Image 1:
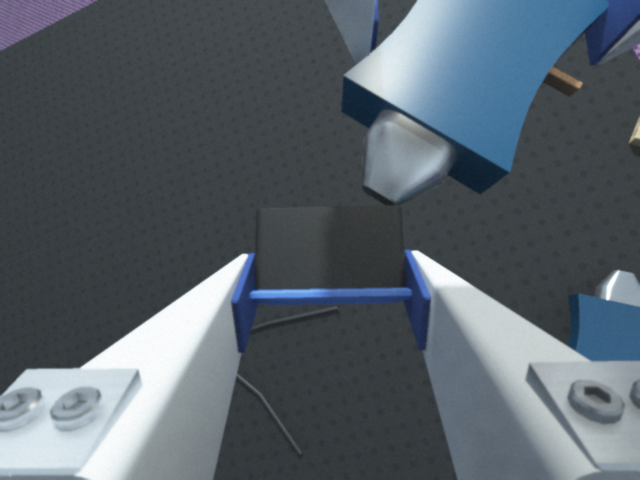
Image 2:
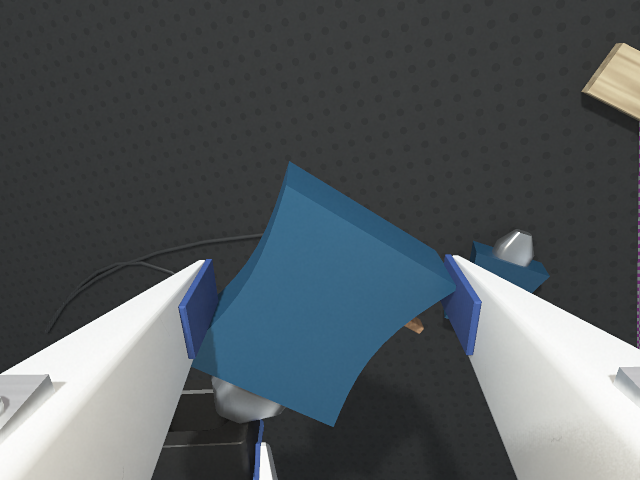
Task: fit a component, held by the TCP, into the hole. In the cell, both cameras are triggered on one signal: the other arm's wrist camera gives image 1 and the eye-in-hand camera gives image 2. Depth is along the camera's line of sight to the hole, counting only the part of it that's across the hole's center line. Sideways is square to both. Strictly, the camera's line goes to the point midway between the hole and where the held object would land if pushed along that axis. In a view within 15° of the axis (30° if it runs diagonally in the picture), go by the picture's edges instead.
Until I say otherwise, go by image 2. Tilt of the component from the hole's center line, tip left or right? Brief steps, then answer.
Tip at (231, 411)
50 mm back along its center line: (302, 316)
If it were straight, that would be at (213, 295)
The difference has a component of 80.9 px right
At about 3.09 px/mm, that's 80.9 / 3.09 = 26.2 mm
Its tail end leans asin(26.2 / 50) = 32° that way, so its tip points left
Final answer: Left

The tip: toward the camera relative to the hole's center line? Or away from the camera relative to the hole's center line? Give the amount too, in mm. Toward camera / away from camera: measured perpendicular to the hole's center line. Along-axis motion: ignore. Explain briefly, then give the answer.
Image 2: tip at (231, 411), hole at (194, 409)
Image 1: tip at (378, 197), hole at (328, 219)
Let g be the gap along the axis, d the offset away from image 2's camera, and s the offset to the right in image 2
s ≈ 13.0 mm
In image 2 it looks -4.7 mm out along the axis: 0.72 g + 0.69 d - 0.03 s = -4.7
In image 1 it looks 7.0 mm out along the axis: 0.97 g - 0.23 d - 0.08 s = 7.0
Solving: g = 5.5 mm, d = -11.9 mm
Final answer: Toward, 11.9 mm

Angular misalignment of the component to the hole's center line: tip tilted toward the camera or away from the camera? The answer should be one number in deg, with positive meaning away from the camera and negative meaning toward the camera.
14

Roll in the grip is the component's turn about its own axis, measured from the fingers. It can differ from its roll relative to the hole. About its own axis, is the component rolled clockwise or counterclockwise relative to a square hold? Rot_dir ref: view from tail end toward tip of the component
Counterclockwise

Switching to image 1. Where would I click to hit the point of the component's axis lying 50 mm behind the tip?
(456, 76)

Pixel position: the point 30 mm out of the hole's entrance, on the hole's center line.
(327, 137)

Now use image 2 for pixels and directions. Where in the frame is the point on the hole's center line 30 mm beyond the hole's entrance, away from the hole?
(182, 347)

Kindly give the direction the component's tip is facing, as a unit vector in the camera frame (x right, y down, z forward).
[-0.54, 0.77, 0.34]

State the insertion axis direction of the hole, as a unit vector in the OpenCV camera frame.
[0.02, 0.91, 0.41]

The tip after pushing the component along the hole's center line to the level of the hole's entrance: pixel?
(233, 421)

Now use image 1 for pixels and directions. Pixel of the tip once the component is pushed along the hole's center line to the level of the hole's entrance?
(379, 213)

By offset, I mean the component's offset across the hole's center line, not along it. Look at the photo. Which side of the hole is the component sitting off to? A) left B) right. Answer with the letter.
B

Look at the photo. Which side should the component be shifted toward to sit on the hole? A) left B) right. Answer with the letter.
A
